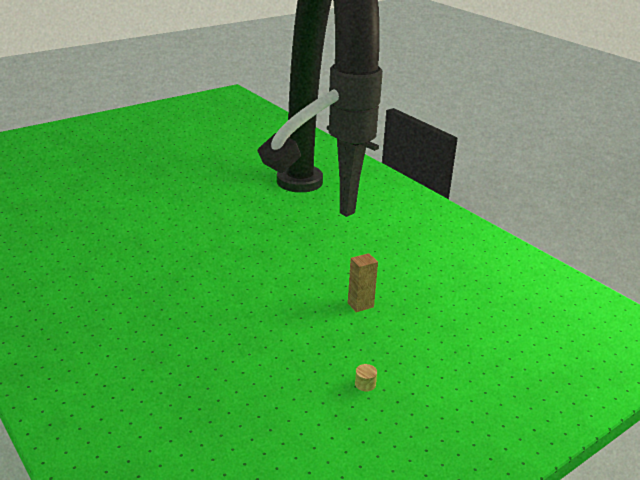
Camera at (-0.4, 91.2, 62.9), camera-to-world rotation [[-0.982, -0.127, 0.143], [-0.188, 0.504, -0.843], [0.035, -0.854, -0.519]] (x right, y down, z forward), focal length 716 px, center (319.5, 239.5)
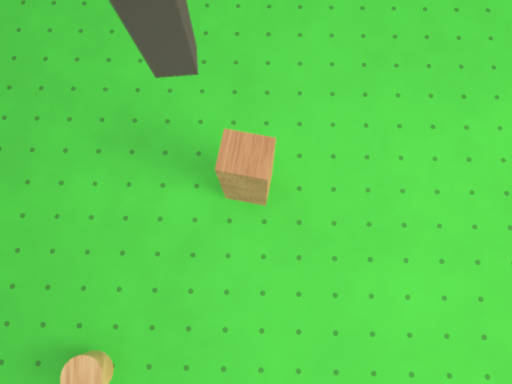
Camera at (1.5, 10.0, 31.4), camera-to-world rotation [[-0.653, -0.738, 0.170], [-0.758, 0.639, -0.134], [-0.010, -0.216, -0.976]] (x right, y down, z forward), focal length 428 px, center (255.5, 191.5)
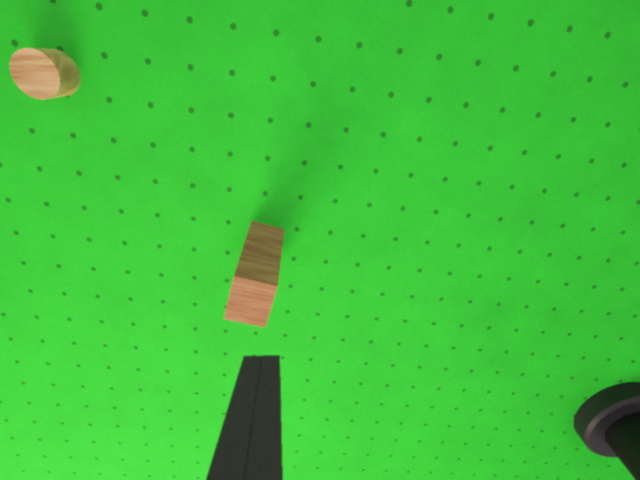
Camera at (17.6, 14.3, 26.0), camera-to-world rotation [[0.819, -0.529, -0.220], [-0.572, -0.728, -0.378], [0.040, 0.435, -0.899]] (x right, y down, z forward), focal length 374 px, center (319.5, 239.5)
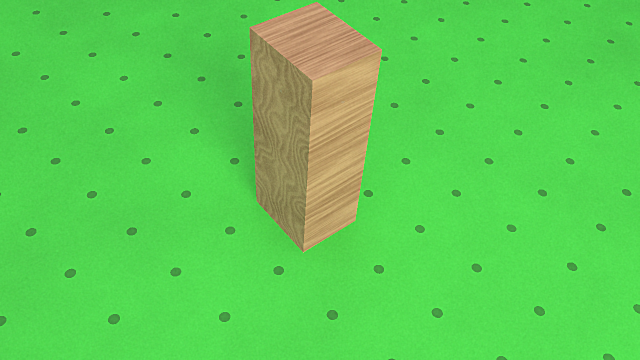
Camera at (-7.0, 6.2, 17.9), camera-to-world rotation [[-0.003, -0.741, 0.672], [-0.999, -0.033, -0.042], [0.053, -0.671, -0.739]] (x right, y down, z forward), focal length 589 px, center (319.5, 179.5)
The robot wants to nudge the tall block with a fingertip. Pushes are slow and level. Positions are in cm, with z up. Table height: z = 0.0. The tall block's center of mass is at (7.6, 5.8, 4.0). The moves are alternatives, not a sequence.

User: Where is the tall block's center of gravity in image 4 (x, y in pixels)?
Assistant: (309, 137)

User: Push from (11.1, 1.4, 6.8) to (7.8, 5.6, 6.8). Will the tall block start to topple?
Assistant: Yes

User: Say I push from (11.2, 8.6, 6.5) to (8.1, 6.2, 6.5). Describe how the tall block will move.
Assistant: It starts to tip over.
